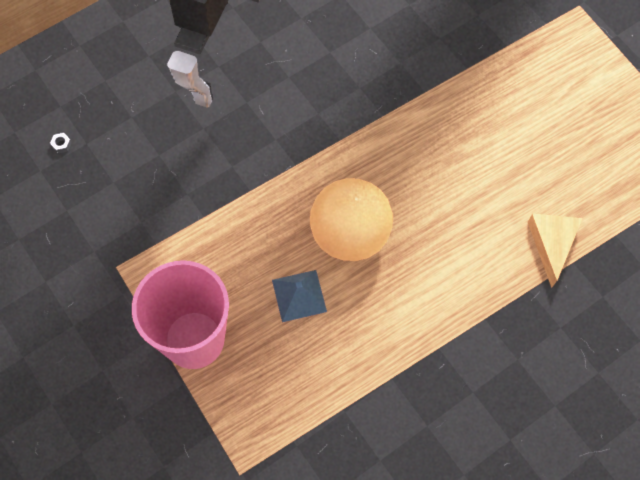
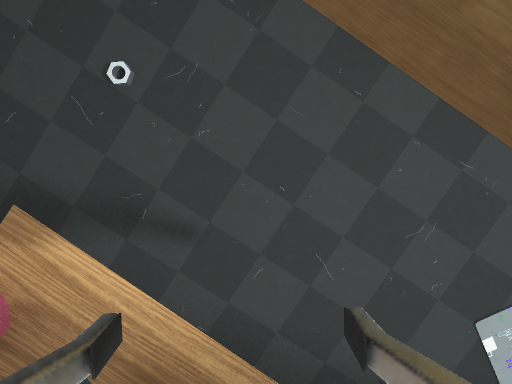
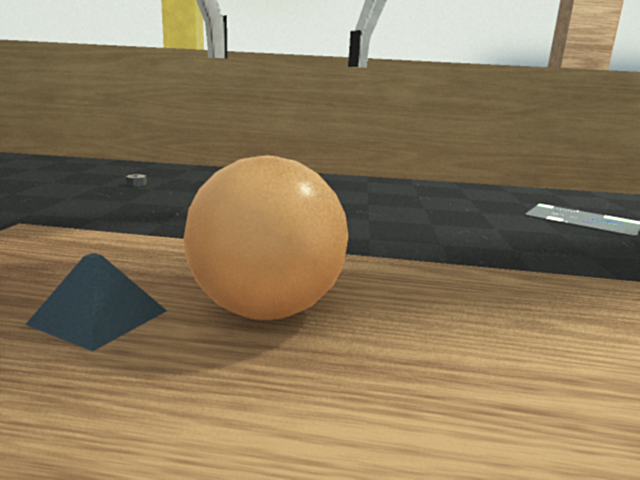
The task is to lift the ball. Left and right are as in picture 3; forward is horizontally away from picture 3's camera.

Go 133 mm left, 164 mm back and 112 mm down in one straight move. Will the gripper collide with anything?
Yes
